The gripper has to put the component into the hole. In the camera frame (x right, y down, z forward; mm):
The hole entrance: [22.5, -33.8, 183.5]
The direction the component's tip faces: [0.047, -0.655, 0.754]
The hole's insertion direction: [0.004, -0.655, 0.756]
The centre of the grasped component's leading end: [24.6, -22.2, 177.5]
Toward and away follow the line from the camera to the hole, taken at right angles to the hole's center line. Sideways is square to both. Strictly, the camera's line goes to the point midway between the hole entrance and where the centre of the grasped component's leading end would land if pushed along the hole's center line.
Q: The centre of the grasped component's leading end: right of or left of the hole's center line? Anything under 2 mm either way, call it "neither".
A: neither
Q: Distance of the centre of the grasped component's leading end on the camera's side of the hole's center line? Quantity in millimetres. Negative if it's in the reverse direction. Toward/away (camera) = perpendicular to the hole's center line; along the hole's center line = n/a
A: -5.1
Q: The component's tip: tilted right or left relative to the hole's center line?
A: right
